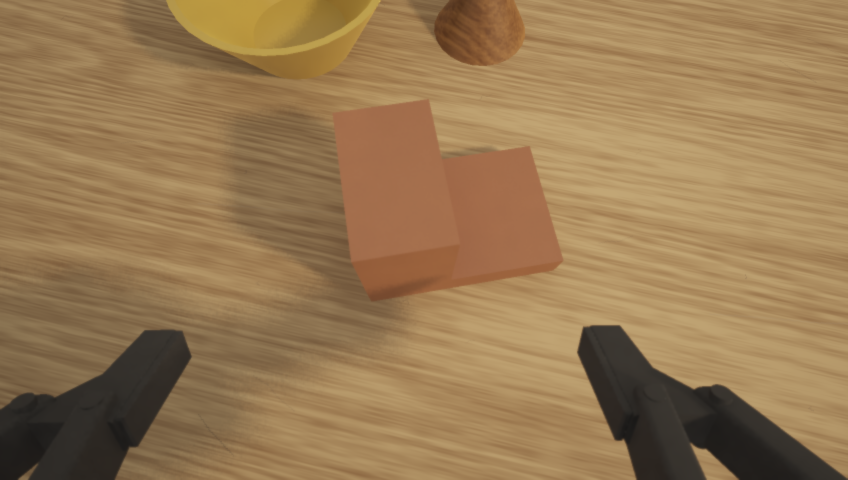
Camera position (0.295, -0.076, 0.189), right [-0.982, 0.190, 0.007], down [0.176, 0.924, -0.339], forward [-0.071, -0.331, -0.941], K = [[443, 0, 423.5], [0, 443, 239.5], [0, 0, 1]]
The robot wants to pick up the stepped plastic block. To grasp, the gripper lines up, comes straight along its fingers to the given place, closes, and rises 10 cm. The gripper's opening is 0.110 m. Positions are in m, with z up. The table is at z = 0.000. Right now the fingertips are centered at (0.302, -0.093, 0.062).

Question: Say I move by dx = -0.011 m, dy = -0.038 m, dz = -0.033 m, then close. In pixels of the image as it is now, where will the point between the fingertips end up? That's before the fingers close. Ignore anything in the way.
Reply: (403, 247)

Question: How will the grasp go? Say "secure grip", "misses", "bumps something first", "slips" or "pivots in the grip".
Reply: secure grip

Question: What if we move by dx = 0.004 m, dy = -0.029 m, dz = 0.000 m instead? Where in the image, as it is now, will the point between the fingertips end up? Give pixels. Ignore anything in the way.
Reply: (356, 246)

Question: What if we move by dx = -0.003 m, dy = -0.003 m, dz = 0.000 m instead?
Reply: (394, 329)

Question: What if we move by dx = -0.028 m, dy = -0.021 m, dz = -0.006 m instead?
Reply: (462, 260)

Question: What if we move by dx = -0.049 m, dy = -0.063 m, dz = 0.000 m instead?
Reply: (497, 125)

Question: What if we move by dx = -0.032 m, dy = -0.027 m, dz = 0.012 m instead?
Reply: (478, 218)

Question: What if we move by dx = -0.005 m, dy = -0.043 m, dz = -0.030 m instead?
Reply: (386, 233)

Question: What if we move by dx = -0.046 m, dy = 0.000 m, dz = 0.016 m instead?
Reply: (556, 298)
